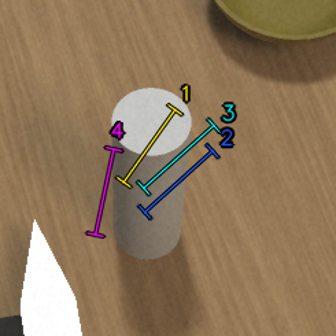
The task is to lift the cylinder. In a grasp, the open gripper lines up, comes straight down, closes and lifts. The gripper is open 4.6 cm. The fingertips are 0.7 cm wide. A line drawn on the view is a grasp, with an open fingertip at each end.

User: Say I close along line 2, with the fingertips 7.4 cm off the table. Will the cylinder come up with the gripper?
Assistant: No
